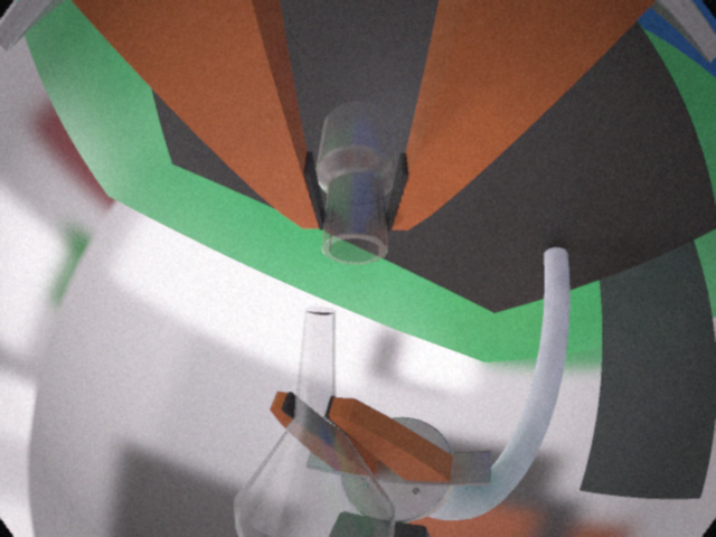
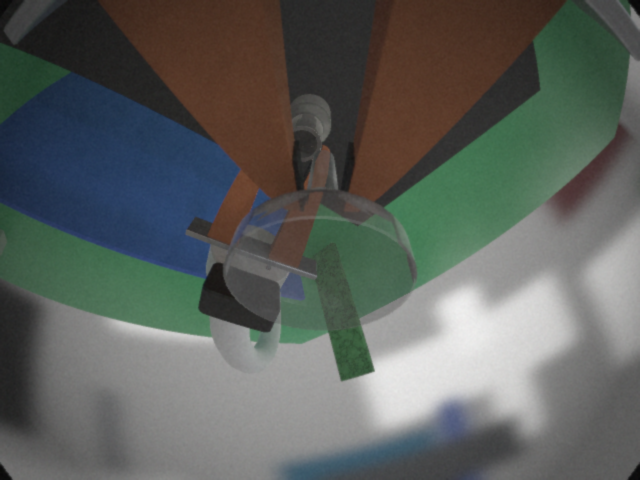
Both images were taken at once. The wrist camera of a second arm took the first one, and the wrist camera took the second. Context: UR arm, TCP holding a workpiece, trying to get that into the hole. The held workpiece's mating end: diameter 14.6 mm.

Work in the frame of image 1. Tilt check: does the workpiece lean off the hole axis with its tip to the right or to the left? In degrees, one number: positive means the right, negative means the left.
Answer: 0

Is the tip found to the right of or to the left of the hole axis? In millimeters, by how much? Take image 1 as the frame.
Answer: 11.8 mm left

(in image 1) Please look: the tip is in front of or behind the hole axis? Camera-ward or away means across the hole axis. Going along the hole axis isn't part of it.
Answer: Behind

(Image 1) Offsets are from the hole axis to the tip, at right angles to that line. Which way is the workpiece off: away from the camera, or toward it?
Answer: away
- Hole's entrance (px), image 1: (354, 251)
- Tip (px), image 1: (320, 310)
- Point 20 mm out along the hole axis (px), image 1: (353, 301)
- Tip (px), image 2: (323, 159)
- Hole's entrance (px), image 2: (302, 144)
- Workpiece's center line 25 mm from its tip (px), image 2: (322, 182)
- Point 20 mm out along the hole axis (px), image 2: (299, 157)
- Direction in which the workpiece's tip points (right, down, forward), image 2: [0.02, -0.71, 0.71]
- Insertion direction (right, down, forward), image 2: [0.02, -0.71, 0.71]
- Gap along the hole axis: 21.8 mm
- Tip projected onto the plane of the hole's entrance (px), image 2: (323, 144)
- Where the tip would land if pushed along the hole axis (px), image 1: (324, 257)
